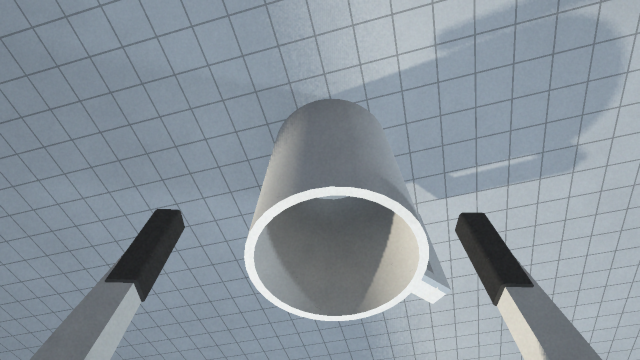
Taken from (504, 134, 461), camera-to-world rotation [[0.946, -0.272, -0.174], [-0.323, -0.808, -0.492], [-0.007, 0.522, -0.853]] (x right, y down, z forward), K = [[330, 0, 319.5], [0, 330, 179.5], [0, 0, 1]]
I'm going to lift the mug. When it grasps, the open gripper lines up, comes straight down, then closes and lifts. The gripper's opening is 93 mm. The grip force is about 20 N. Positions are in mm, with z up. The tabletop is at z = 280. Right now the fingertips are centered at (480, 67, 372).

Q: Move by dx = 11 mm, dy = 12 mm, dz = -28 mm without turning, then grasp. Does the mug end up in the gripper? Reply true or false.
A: false

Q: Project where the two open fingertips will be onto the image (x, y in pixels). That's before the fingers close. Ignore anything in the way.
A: (217, 142) and (456, 145)

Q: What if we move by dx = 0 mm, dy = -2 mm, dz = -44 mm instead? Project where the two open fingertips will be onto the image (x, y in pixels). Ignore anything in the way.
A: (219, 162) and (423, 164)

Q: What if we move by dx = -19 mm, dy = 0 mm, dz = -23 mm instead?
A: (162, 195) and (388, 198)
